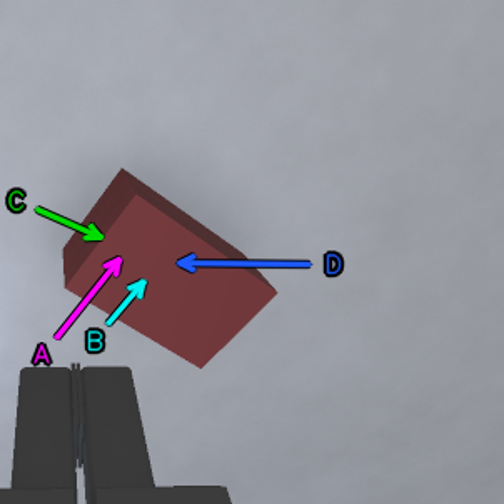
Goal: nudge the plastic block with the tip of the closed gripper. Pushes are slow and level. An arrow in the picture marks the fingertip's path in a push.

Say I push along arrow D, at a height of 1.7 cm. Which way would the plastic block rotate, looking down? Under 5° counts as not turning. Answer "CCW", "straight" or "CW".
straight
